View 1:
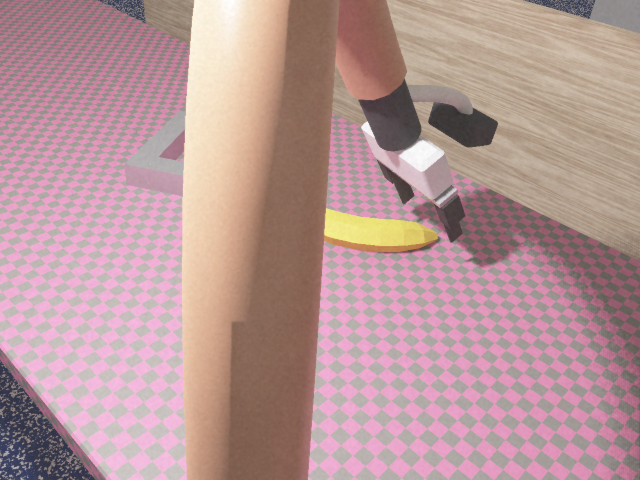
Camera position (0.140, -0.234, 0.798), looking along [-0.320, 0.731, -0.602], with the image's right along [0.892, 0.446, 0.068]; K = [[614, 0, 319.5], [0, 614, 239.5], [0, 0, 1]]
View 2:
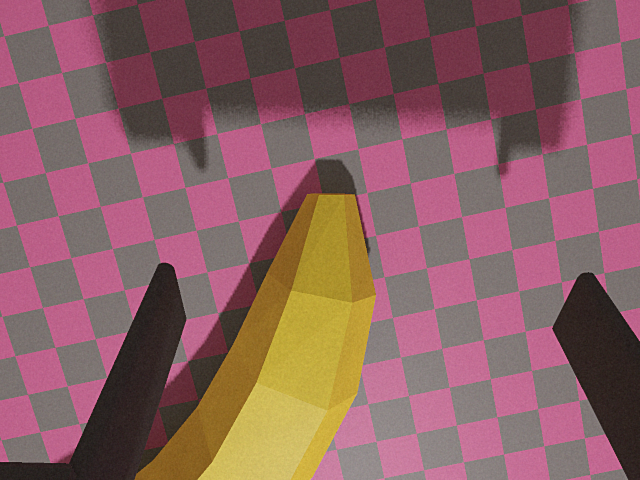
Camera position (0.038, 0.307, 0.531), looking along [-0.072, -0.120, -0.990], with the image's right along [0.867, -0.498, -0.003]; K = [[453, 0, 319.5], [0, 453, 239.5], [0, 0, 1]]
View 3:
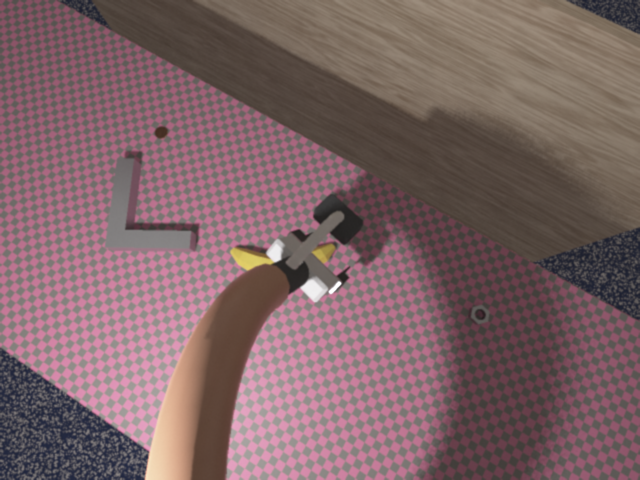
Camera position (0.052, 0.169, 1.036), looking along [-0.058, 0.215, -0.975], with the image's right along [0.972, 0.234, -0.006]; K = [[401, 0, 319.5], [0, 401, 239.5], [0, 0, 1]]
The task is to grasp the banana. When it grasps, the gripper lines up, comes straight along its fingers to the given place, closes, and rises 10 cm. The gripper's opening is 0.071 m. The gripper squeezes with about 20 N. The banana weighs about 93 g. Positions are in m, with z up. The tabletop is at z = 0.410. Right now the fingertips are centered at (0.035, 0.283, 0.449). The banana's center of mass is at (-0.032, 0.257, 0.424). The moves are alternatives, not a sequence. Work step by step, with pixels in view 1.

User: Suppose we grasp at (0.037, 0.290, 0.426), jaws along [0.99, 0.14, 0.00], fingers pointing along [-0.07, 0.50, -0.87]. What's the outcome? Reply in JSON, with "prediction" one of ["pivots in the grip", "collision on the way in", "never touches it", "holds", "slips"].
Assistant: Open fingertips: (398, 224) and (465, 241)
Their height above the table: 0.016 m
Way in: a finger hits the banana at (395, 222).
Answer: {"prediction": "collision on the way in"}

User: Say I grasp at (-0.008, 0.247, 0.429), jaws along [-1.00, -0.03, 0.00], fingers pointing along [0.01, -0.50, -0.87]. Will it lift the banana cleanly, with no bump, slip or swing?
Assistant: Open fingertips: (344, 227) and (409, 248)
Their height above the table: 0.019 m
Way in: a finger hits the banana at (348, 214).
Answer: No

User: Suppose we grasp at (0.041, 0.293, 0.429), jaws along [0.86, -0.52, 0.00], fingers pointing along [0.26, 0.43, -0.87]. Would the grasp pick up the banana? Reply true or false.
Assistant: Open fingertips: (415, 213) and (459, 249)
Their height above the table: 0.019 m
Way in: clear.
The fingers overlap it by 0.007 m from their tips.
They meet a corner or a slope.
That's too steep for friction to hold.
Answer: false
